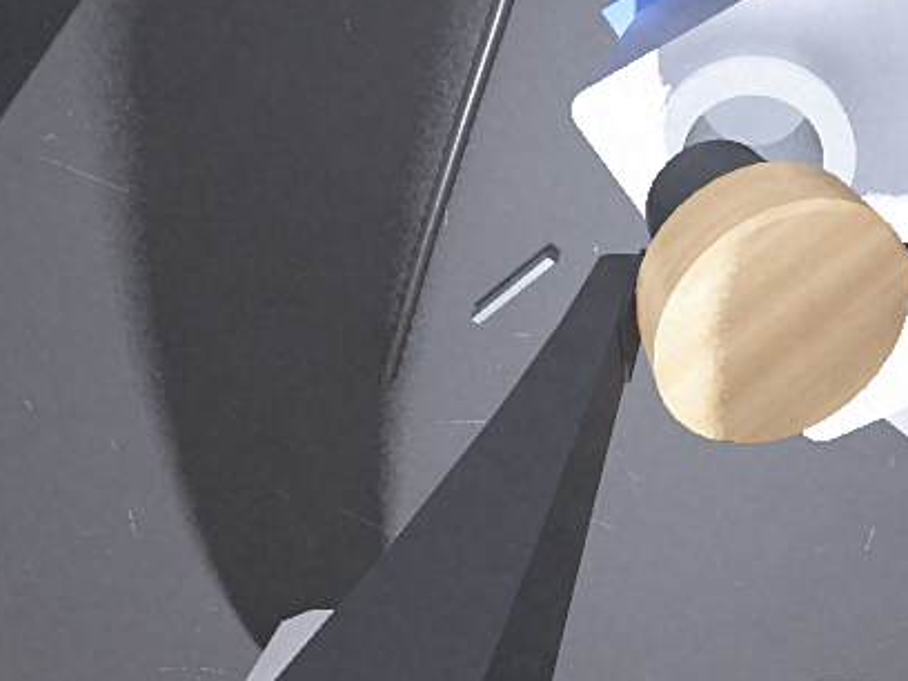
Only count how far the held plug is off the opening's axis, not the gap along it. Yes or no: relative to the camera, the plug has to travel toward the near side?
Yes

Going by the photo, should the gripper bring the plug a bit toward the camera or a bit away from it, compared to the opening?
A bit toward the camera, 3.2 mm.

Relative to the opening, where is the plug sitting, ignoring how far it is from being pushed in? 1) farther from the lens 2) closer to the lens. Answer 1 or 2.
1

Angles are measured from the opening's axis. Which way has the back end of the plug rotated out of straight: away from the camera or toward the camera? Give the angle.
Toward the camera, 2.6°

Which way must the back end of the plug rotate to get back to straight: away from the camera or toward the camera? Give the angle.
Away from the camera, 2.6°

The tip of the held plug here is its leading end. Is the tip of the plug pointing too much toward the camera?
No

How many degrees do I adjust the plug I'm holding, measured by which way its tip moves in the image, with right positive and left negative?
22.2°

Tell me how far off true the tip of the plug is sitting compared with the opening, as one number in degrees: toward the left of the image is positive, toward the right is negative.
22.2°

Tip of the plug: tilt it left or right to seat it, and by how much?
Right by 22.2°

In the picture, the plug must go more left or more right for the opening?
More right

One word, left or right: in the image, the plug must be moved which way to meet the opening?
right
